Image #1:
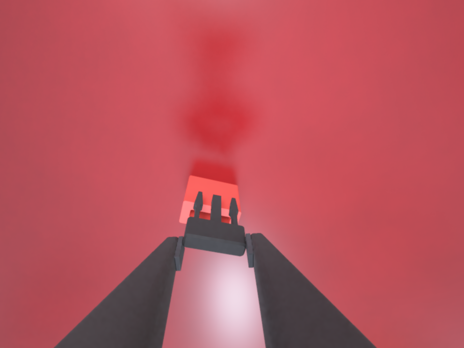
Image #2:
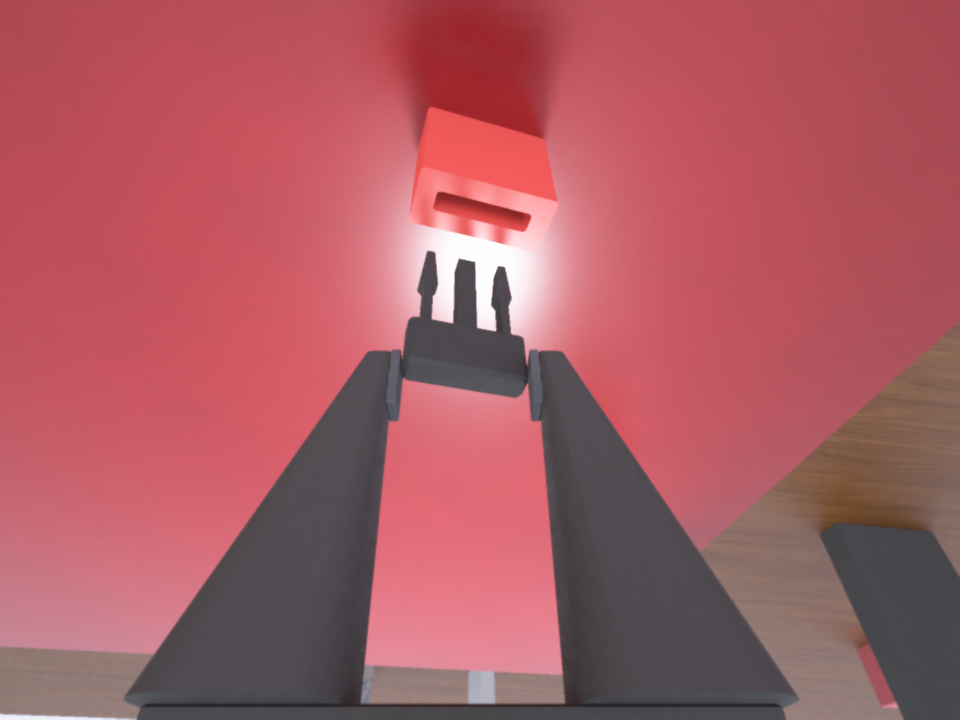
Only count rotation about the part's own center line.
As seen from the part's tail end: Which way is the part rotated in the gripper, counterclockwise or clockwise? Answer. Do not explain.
clockwise

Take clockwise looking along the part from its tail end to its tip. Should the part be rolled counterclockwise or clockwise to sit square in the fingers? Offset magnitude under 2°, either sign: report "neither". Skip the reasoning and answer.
counterclockwise

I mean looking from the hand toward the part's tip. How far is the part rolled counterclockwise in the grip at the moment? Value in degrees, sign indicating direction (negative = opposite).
-15
